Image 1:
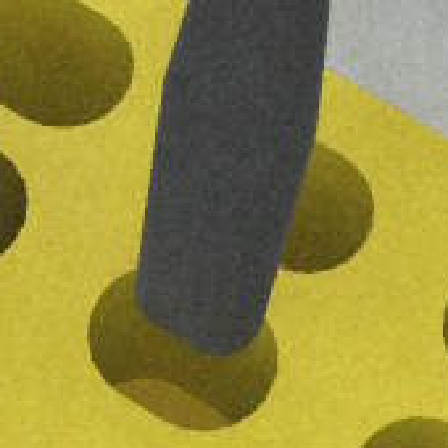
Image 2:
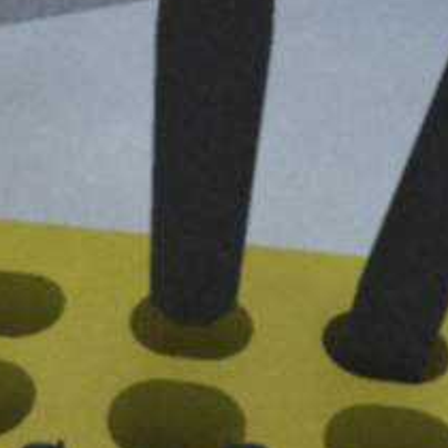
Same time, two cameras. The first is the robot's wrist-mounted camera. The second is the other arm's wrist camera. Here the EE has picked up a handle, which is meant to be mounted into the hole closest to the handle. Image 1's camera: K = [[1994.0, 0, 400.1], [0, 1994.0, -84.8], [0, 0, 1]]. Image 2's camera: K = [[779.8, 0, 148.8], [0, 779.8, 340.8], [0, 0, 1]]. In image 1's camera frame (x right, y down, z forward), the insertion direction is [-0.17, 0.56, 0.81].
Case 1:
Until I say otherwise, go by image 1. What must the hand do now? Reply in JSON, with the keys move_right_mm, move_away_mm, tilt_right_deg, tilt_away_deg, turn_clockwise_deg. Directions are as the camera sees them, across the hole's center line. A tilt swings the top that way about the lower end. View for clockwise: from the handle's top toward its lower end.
{"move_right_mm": -0.7, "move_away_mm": -1.8, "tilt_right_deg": 0, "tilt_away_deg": 0, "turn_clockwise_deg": 0}
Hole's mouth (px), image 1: (183, 345)
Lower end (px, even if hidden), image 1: (196, 315)
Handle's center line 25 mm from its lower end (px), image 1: (217, 214)
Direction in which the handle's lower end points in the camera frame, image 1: [-0.17, 0.56, 0.81]
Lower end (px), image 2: (191, 313)
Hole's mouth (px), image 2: (191, 323)
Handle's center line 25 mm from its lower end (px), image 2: (201, 187)
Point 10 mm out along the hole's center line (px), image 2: (194, 279)
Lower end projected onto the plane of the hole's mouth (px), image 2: (190, 331)
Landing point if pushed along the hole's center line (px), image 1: (192, 330)
